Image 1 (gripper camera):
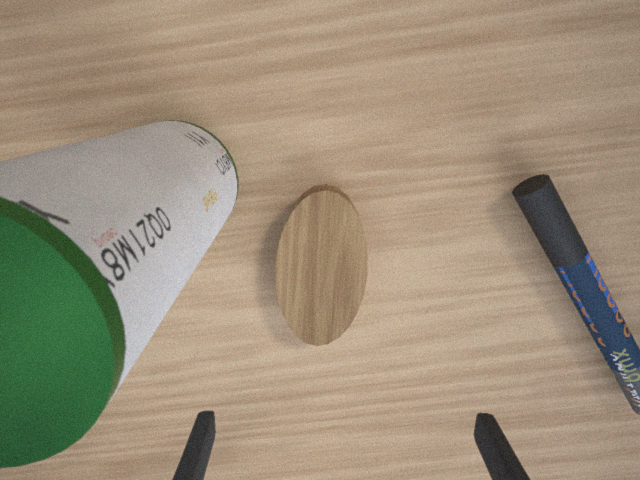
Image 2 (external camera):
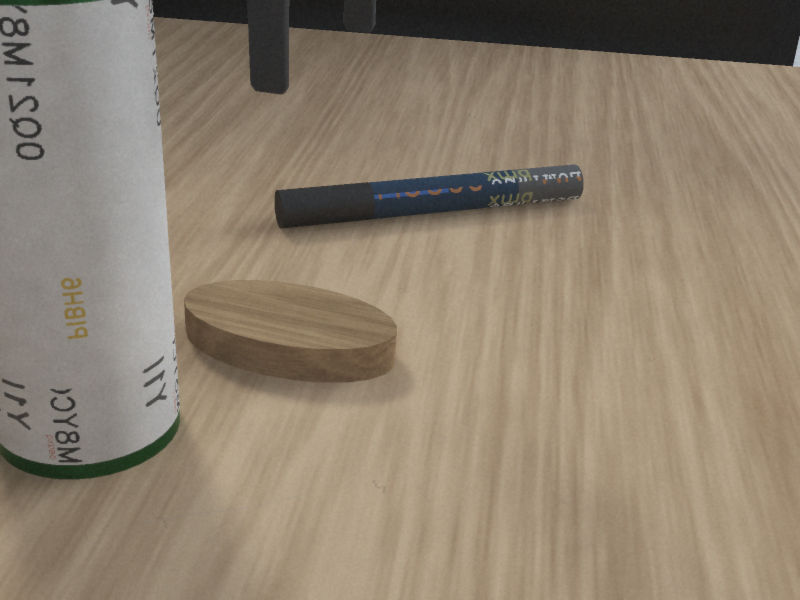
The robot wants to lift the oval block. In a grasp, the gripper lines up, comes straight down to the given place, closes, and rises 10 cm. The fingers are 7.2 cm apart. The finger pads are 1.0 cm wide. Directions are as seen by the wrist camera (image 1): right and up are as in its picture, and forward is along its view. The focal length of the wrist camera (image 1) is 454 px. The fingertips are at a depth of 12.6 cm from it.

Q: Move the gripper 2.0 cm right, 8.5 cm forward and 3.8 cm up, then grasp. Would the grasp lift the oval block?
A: No

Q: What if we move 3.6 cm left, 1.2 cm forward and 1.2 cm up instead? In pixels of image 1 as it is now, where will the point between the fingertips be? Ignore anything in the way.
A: (225, 370)

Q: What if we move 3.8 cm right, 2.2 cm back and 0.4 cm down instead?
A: (519, 478)

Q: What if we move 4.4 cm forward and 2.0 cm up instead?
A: (338, 323)

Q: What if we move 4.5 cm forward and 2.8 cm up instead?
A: (338, 300)

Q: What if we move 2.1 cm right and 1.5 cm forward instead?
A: (409, 403)

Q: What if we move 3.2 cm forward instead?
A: (340, 386)
